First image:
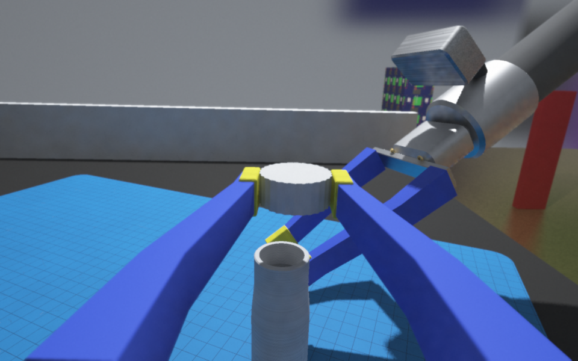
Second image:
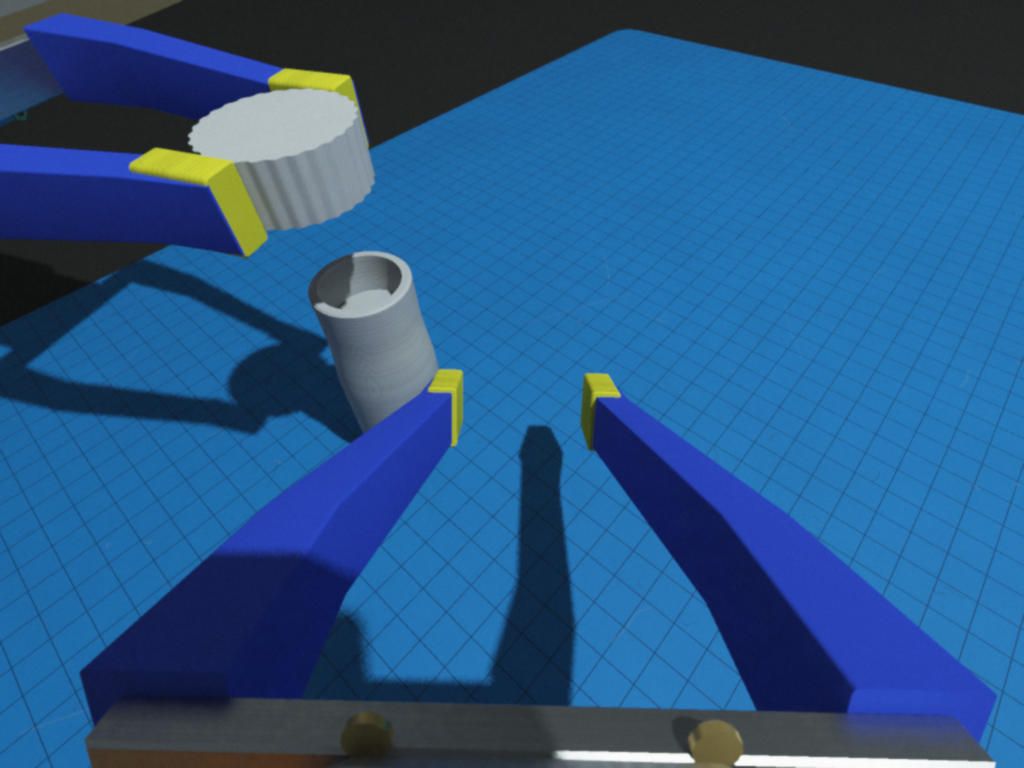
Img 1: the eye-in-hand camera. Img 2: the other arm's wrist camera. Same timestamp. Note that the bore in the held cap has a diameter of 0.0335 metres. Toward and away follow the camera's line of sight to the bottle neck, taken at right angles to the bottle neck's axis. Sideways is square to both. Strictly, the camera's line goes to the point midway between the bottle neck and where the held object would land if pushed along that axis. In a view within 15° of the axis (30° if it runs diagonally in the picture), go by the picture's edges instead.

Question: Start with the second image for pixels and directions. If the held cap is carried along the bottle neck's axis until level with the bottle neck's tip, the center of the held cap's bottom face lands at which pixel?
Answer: (339, 291)
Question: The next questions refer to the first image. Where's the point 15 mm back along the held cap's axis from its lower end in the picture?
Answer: (295, 174)
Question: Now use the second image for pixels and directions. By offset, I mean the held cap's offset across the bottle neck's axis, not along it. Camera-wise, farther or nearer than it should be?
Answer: Nearer
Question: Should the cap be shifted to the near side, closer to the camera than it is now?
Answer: No
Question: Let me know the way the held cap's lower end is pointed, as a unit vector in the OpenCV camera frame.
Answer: [0.04, 0.64, 0.76]
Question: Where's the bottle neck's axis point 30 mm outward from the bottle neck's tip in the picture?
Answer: (329, 191)
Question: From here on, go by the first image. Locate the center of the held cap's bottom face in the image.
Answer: (294, 201)
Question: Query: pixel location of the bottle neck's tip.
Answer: (281, 254)
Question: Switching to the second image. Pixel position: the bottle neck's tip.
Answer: (359, 281)
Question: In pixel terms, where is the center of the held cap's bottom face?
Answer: (300, 187)
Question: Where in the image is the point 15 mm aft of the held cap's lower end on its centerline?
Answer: (277, 127)
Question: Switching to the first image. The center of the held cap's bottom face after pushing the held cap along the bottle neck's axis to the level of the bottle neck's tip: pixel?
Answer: (292, 257)
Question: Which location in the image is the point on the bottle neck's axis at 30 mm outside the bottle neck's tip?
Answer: (283, 205)
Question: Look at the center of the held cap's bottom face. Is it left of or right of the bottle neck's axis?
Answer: right
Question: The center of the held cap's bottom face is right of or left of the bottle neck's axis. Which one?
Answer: right
